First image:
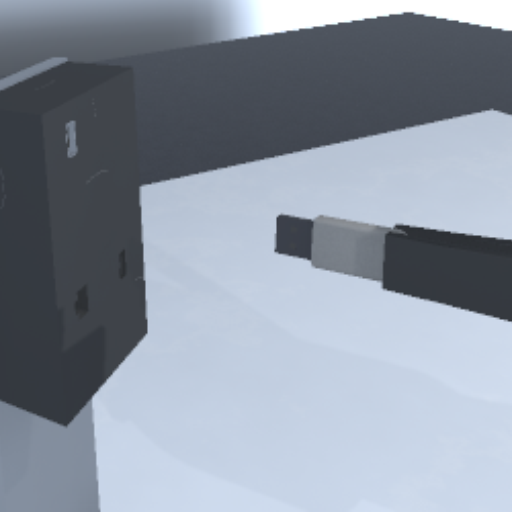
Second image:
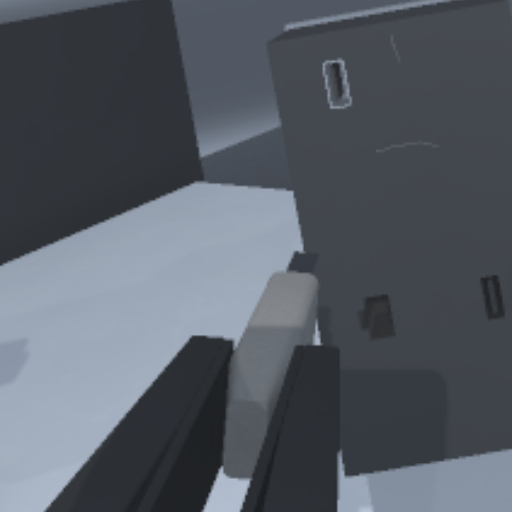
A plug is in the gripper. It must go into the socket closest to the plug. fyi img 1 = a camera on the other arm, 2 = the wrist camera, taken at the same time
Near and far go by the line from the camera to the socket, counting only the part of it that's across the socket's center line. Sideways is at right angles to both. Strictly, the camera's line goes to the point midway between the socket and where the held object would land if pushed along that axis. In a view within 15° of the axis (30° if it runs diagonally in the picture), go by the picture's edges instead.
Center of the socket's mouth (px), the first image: [71, 139]
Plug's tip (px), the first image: [277, 233]
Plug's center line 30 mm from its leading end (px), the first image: [375, 252]
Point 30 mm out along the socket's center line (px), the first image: [142, 150]
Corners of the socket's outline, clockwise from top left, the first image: [66, 125], [73, 121], [76, 152], [68, 157]
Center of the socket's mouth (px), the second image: [336, 84]
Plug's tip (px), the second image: [304, 284]
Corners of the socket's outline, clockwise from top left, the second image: [323, 63], [342, 60], [350, 104], [331, 107]
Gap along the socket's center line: 78 mm
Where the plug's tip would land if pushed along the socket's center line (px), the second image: [351, 159]
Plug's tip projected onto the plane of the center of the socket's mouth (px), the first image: [75, 193]
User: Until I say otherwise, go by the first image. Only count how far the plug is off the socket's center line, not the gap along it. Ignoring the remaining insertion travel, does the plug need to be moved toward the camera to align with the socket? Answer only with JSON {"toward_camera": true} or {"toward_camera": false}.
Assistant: {"toward_camera": true}
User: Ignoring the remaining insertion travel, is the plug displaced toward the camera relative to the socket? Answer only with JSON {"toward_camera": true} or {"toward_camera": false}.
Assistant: {"toward_camera": false}
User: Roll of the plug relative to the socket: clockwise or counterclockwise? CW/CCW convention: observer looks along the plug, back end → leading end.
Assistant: Clockwise
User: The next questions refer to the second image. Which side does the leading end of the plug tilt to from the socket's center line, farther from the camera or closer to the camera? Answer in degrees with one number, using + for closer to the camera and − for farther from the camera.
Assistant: 0
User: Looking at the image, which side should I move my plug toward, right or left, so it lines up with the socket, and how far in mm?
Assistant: Left, 13 mm
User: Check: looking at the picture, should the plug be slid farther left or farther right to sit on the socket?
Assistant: Farther left
